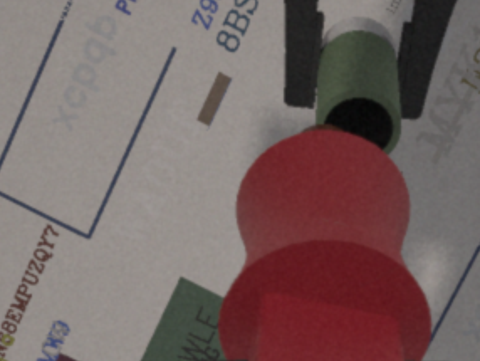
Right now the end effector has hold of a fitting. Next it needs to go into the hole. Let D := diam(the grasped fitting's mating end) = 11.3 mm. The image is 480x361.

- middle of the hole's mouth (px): (358, 129)
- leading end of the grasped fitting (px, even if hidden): (322, 154)
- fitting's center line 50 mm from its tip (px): (324, 328)
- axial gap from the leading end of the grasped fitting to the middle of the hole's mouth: 1.07 cm
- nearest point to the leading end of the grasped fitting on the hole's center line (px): (358, 163)
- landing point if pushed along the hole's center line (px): (323, 120)

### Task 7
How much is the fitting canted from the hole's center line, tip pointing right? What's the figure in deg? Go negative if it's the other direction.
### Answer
-2

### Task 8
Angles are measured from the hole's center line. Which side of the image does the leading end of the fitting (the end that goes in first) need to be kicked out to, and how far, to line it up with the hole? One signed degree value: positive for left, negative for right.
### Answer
-2°

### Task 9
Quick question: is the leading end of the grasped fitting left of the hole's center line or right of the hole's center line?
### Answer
left

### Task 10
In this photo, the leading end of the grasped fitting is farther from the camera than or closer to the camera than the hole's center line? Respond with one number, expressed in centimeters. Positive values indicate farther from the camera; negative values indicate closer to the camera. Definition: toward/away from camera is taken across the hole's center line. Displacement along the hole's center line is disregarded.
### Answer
-0.18

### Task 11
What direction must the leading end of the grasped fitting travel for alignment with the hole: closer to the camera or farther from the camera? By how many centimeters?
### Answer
farther, 0.18 cm

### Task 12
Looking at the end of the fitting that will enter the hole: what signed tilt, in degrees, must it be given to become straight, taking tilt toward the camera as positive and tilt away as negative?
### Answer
8°

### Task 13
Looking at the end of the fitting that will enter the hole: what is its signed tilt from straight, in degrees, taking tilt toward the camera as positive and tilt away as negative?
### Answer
-8°
